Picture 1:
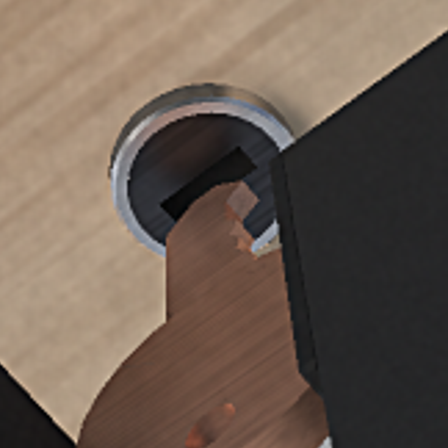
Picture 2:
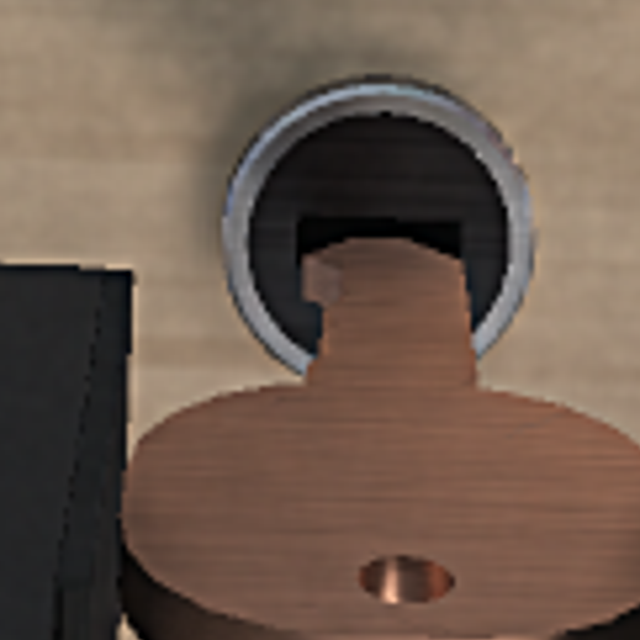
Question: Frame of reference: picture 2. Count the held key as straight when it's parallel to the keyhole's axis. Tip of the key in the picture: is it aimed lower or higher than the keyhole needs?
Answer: higher
